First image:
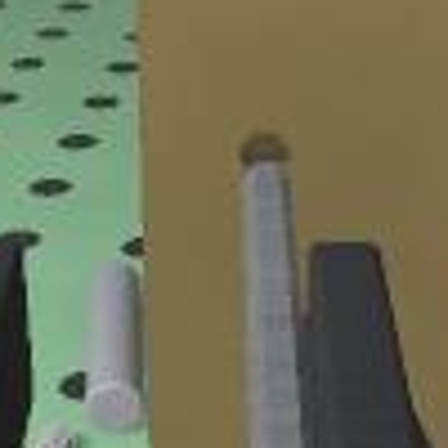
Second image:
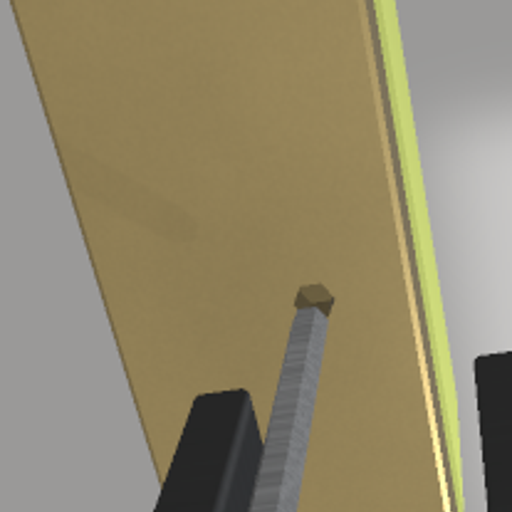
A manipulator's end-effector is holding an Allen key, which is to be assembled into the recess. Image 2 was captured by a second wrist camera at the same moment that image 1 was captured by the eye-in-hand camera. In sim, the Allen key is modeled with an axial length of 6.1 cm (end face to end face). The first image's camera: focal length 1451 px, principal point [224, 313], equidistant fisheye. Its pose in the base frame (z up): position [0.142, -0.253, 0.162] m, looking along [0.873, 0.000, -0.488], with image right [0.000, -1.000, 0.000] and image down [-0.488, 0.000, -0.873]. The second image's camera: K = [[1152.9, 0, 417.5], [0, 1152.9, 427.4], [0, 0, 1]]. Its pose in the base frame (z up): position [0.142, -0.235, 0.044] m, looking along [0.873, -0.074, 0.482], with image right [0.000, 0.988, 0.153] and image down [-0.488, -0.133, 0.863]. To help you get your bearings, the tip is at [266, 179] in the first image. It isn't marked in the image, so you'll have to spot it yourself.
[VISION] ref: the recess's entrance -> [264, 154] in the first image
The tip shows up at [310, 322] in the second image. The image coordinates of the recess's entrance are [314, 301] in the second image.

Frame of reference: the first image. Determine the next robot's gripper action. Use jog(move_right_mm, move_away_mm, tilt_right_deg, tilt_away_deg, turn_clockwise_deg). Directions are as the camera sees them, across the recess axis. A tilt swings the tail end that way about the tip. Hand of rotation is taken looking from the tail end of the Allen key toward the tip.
jog(0.0, 0.0, 0, 0, 0)
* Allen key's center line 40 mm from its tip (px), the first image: [279, 387]
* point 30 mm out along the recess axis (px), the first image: [273, 287]
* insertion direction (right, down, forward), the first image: [0.00, -0.49, 0.87]
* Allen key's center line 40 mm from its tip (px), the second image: [277, 487]
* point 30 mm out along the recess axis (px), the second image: [293, 407]
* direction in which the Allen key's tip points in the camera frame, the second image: [0.00, -0.49, 0.87]
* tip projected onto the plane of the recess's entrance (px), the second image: [314, 301]
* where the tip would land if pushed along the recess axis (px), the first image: [264, 154]
